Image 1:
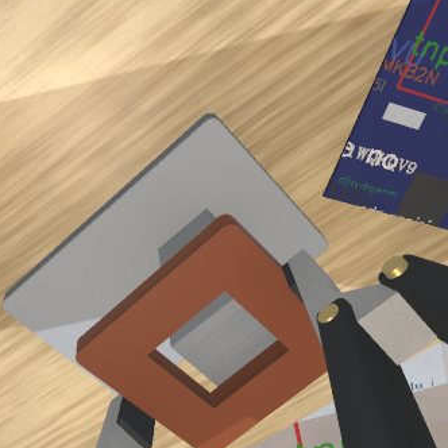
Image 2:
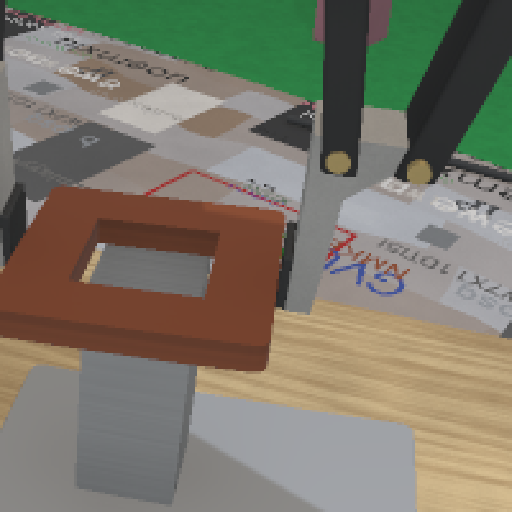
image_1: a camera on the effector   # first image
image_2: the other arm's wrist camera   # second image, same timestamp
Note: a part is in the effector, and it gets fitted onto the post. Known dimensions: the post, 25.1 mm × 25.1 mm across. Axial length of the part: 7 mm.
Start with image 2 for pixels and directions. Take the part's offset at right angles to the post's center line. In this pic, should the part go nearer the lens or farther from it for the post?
Farther
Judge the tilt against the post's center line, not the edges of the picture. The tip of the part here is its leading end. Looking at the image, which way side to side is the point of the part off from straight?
Right
